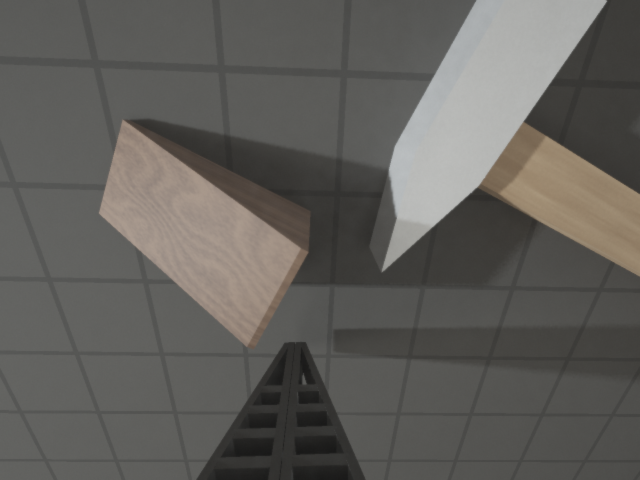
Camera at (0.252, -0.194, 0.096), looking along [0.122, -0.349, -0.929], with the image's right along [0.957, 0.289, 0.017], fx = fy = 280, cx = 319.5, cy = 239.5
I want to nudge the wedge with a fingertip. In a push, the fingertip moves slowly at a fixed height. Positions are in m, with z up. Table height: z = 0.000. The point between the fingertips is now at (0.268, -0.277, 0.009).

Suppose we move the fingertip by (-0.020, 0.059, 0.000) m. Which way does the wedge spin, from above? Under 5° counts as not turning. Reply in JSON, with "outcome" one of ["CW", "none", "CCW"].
{"outcome": "CCW"}

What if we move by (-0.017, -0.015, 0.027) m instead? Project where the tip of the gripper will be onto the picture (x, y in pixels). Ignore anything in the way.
(226, 440)

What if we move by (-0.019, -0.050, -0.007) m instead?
(230, 413)

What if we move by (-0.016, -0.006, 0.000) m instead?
(253, 356)
